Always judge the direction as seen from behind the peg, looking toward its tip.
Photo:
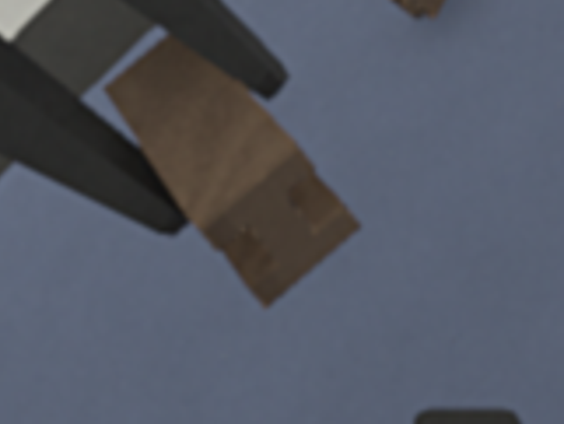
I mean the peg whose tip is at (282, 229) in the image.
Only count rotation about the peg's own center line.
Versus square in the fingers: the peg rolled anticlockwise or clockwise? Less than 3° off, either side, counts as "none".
anticlockwise
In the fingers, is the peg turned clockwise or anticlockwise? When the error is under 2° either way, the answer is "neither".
anticlockwise
